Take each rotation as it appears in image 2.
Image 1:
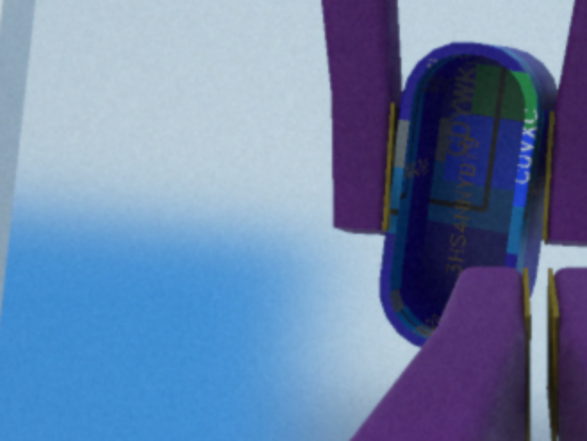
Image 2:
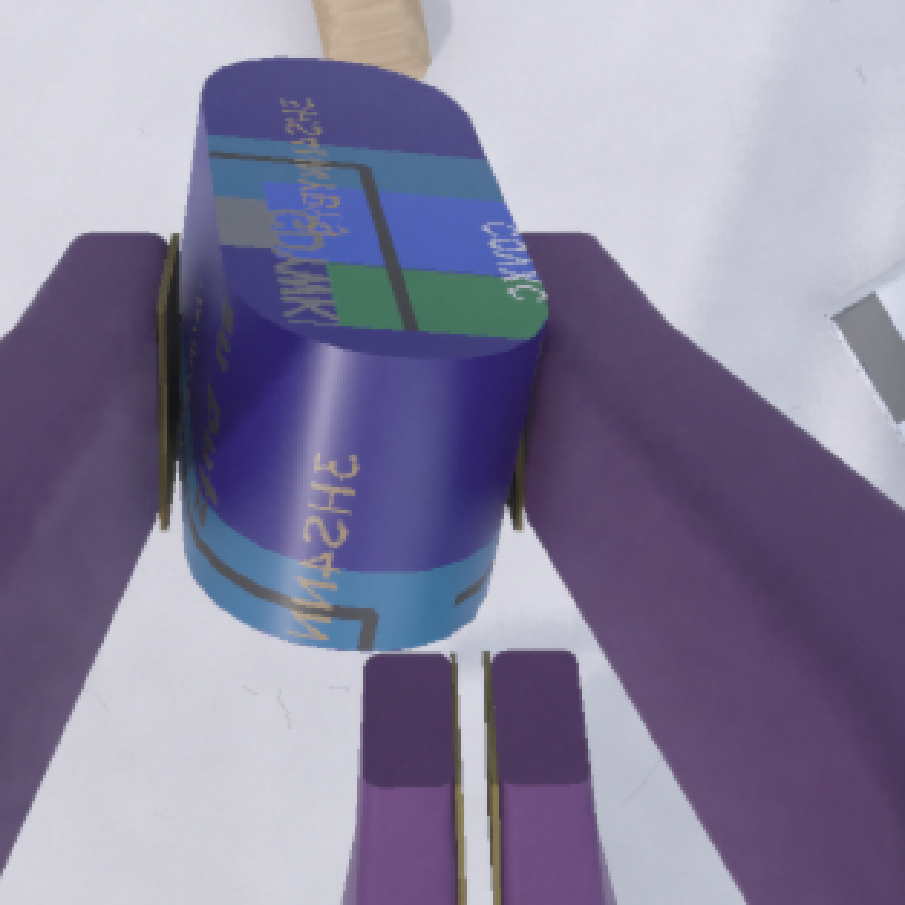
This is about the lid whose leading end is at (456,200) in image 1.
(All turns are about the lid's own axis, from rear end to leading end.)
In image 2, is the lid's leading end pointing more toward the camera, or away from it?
Away
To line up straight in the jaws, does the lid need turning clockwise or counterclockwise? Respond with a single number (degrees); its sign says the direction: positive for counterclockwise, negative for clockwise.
-5
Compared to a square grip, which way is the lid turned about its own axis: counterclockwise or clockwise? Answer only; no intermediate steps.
Counterclockwise
